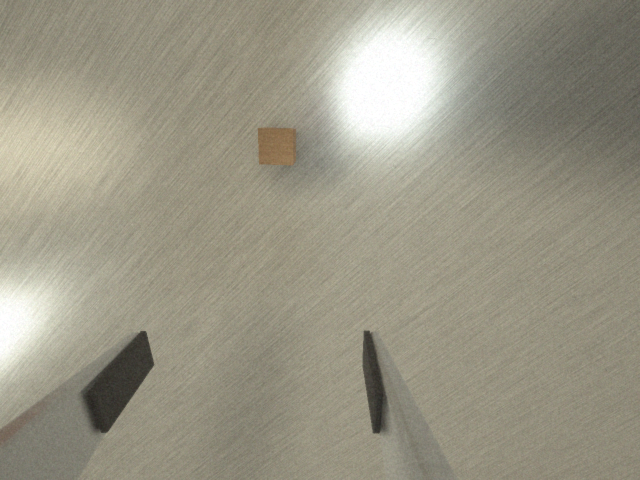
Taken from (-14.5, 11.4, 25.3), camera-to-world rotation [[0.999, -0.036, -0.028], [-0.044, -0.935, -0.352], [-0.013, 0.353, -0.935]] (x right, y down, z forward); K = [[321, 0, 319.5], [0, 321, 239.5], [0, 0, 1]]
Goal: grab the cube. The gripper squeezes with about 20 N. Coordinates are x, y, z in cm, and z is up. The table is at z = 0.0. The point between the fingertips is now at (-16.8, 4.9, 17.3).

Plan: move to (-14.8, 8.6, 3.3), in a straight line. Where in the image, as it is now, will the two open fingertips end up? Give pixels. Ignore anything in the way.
(274, 162) and (370, 161)

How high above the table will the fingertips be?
3.3 cm

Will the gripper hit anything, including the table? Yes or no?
No
